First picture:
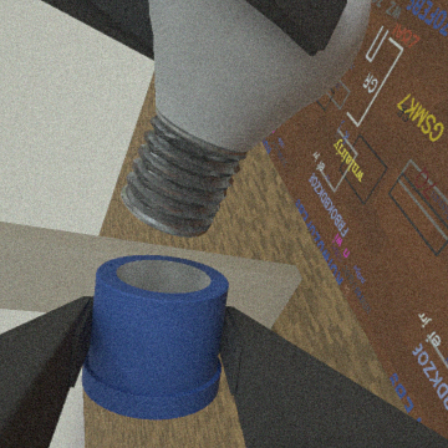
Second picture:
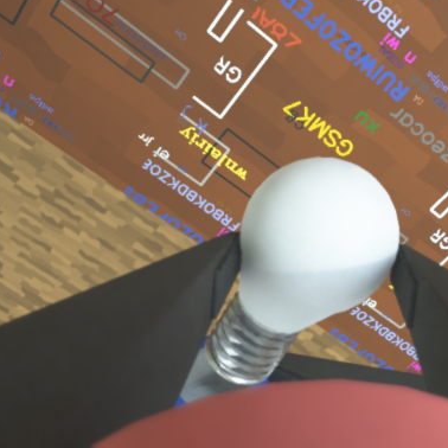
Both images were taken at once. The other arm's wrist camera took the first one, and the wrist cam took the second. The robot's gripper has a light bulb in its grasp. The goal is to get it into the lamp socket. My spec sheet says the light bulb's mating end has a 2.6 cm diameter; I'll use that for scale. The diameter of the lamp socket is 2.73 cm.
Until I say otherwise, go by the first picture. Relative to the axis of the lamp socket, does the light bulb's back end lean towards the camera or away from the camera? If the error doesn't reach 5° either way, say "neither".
towards
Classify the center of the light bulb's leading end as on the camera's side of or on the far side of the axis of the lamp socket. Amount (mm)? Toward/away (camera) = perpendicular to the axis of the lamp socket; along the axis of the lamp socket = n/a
camera's side, 8.2 mm
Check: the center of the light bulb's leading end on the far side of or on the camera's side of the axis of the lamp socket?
camera's side
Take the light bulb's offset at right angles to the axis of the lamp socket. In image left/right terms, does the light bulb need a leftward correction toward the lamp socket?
No
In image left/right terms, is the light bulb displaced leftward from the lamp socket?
Yes
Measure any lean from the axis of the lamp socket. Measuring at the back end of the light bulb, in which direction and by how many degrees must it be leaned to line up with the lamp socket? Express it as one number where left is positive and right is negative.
+16.4°
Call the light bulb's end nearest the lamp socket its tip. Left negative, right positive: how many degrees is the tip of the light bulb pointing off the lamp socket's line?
-16.4°
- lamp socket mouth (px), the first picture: [164, 275]
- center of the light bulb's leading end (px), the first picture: [165, 211]
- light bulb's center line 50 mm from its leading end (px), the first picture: [247, 33]
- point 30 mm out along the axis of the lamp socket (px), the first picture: [176, 173]
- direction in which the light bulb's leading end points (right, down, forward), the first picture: [-0.43, 0.82, 0.37]
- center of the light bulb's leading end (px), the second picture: [238, 355]
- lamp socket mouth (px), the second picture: [216, 376]
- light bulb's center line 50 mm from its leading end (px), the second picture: [311, 249]
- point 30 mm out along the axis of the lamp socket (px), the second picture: [225, 324]
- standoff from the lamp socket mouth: 20.8 mm
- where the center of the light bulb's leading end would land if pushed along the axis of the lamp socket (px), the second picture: [231, 391]
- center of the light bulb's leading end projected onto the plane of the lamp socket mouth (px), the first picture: [156, 284]
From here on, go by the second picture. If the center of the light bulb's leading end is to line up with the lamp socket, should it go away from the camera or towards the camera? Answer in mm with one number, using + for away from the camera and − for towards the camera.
5.4
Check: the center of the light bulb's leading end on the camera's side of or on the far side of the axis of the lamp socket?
camera's side
